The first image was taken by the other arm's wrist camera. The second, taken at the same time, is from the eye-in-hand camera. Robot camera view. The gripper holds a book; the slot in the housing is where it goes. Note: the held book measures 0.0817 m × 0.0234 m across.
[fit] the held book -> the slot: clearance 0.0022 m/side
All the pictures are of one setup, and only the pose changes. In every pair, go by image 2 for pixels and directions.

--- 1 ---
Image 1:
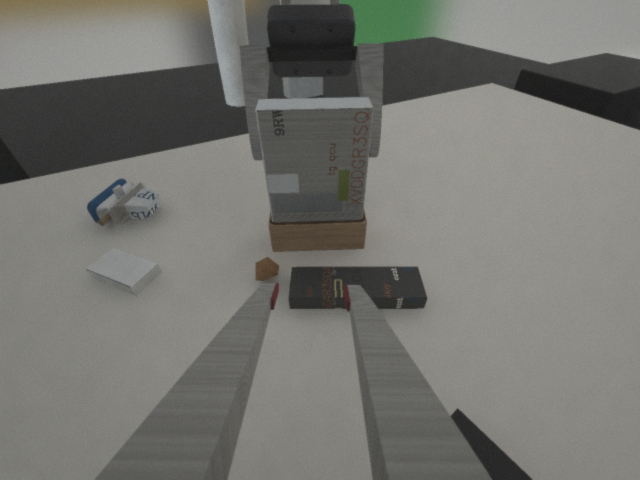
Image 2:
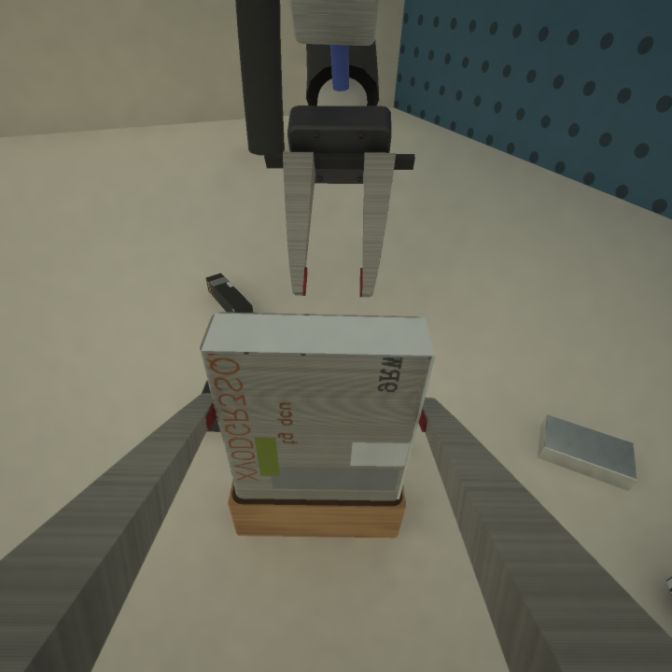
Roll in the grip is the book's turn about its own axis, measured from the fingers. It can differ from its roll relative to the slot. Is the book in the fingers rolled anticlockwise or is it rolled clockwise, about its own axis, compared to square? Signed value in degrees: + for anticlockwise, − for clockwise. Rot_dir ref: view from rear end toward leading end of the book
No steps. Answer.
0

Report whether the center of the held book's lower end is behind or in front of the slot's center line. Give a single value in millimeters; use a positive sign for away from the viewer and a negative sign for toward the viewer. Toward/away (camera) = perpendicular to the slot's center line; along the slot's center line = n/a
0

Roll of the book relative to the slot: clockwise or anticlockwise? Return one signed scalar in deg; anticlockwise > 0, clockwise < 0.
0

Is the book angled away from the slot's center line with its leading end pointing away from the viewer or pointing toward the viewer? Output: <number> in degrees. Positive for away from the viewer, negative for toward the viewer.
0

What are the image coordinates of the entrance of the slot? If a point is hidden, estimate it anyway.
[318, 479]

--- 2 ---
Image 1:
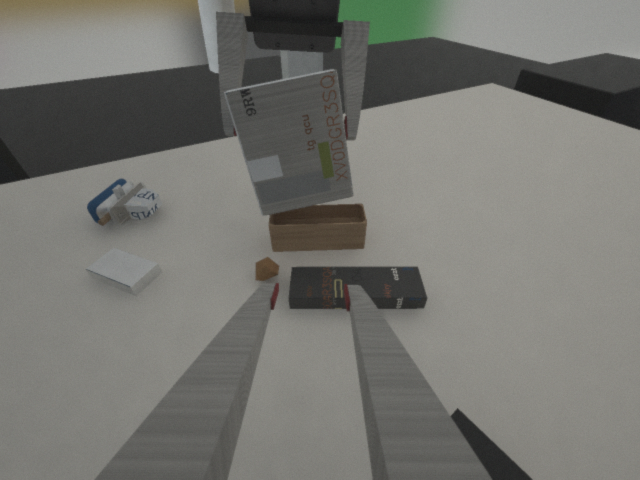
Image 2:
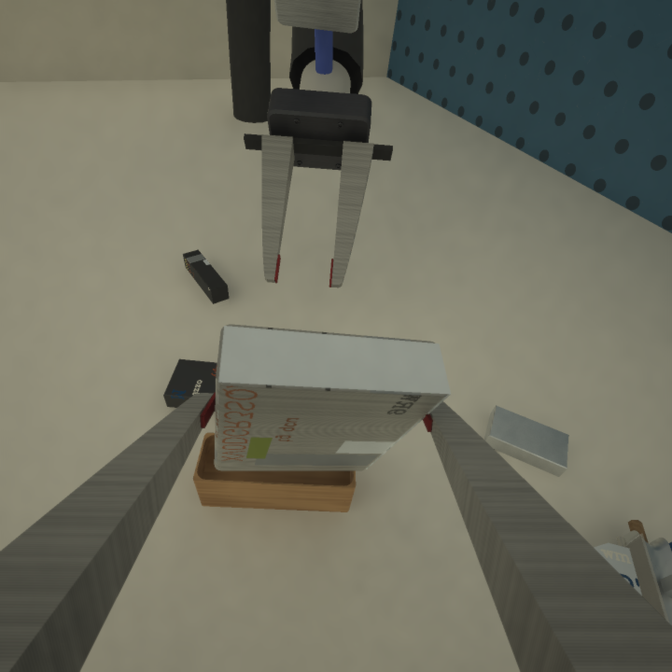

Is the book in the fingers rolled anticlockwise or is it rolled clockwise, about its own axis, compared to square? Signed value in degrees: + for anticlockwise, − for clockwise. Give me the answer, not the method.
4

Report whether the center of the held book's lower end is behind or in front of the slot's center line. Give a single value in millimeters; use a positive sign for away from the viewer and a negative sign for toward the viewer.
-2

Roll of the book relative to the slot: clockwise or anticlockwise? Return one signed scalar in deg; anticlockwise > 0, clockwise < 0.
6

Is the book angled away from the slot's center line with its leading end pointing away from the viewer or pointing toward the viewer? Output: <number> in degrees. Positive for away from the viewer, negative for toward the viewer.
12

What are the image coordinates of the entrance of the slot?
[277, 459]
